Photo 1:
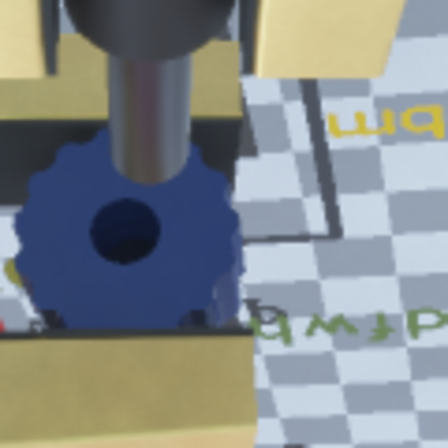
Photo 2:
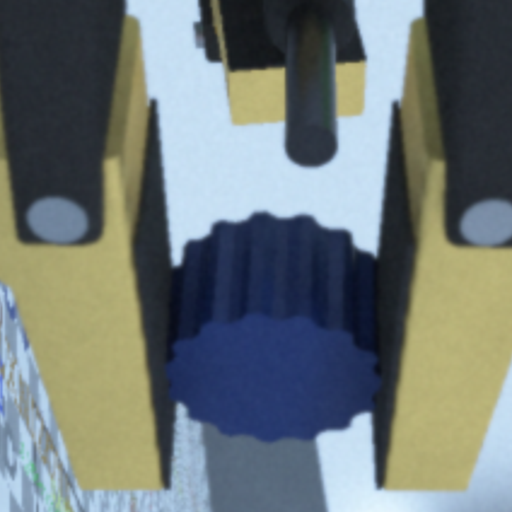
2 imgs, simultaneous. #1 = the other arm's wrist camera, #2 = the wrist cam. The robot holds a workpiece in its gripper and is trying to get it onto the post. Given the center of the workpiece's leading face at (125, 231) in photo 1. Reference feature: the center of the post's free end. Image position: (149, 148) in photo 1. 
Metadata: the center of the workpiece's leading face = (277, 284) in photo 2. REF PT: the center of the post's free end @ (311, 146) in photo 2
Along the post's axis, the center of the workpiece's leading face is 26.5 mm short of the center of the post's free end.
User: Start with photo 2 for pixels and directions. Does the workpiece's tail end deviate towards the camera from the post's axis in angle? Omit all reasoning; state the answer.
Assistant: No
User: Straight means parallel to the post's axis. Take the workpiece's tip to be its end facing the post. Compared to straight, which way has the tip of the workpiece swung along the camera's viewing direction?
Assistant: Toward the camera
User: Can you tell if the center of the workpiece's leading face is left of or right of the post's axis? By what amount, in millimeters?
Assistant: Left, 3.8 mm
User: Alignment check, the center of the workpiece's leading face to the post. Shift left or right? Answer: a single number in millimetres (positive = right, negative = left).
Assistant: 3.8
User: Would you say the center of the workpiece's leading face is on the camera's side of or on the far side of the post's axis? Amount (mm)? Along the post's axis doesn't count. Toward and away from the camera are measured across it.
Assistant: Camera's side, 2.4 mm
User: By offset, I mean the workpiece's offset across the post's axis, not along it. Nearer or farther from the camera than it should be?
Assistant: nearer
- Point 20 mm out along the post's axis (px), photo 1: (149, 240)
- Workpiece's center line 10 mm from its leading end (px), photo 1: (134, 266)
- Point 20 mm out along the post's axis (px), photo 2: (312, 259)
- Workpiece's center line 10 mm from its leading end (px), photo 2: (273, 359)
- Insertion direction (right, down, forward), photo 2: [0.01, -0.80, 0.60]
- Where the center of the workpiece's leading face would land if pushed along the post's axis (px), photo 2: (280, 130)
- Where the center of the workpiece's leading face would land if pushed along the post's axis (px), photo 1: (121, 108)
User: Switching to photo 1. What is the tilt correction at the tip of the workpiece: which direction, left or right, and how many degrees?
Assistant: Right, 5°
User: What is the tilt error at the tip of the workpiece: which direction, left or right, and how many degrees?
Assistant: Left, 5°
